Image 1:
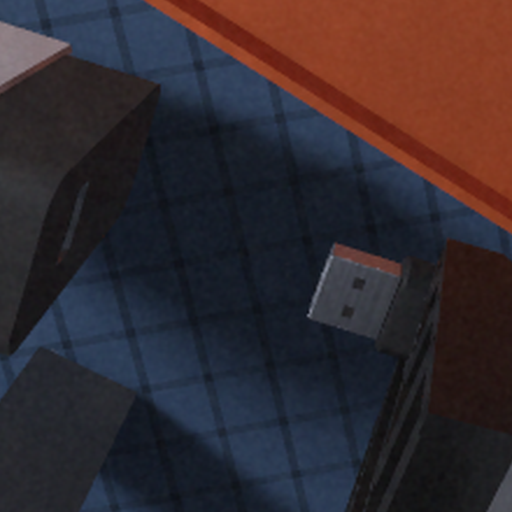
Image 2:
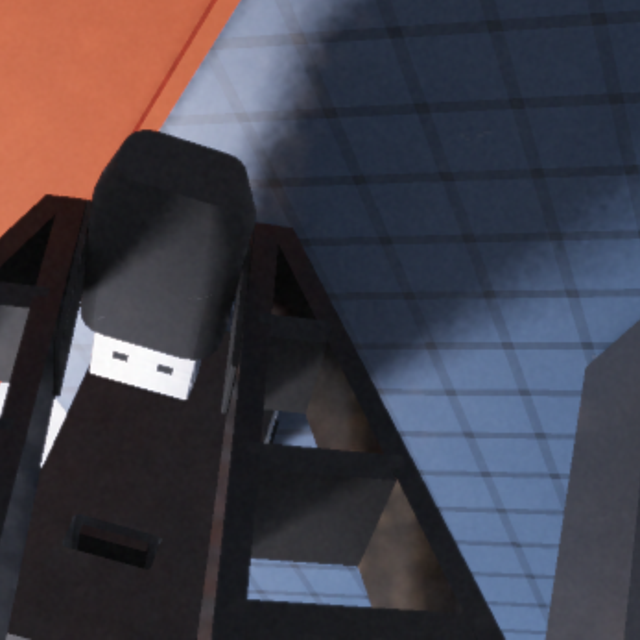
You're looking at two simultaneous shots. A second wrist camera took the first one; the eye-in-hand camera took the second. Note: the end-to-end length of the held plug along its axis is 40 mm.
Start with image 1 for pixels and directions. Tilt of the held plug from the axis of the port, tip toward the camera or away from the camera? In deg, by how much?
toward, 1 degree
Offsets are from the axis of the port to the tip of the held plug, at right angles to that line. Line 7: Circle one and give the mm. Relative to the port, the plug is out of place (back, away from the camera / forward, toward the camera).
Back, away from the camera, 4.0 mm
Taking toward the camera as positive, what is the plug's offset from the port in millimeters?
-4.0 mm
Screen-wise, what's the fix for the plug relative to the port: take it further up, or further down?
Take it further down on the screen.
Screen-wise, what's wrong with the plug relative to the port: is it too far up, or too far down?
It's too far up on the screen.
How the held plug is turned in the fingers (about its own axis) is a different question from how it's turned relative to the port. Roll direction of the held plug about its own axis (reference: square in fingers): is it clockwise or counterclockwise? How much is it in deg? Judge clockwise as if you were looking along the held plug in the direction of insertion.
clockwise, 11 degrees
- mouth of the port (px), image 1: (72, 222)
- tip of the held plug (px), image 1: (321, 280)
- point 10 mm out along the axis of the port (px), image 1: (137, 241)
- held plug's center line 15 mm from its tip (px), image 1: (407, 307)
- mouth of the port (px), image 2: (112, 541)
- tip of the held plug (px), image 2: (144, 371)
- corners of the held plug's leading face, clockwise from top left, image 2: (102, 342), (198, 370), (187, 401), (88, 373)
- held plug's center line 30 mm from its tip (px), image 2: (171, 225)
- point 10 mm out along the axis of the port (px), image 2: (116, 510)
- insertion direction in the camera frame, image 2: [-0.30, 0.62, 0.72]
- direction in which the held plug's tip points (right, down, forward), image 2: [-0.31, 0.62, 0.72]
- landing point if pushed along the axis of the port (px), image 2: (123, 511)
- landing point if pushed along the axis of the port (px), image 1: (84, 209)
